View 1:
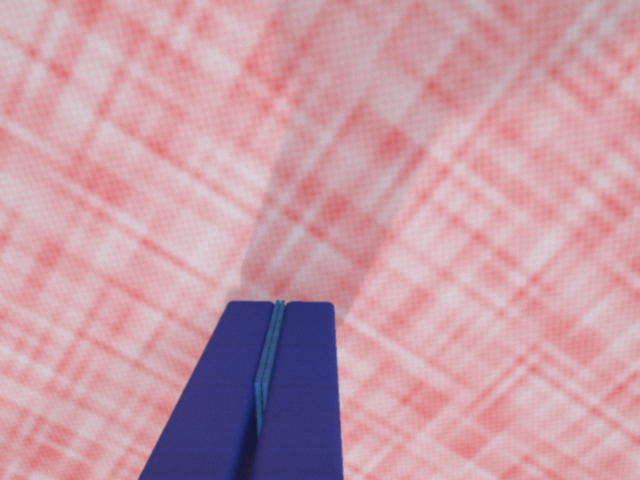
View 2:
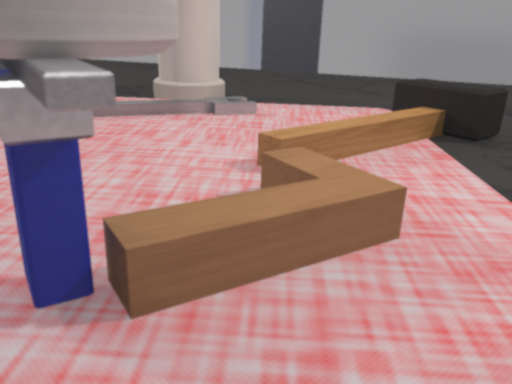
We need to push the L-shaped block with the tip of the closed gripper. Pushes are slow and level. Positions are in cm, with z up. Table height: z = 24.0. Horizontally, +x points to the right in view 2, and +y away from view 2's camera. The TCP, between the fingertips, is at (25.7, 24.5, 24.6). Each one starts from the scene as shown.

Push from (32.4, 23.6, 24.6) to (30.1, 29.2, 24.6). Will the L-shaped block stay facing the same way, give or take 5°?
No

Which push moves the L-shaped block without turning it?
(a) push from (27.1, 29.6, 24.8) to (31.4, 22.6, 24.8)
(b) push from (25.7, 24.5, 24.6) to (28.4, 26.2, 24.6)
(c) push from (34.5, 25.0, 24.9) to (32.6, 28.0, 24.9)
(b)

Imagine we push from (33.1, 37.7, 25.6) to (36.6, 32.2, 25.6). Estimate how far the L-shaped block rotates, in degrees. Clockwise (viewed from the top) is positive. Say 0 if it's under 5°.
27
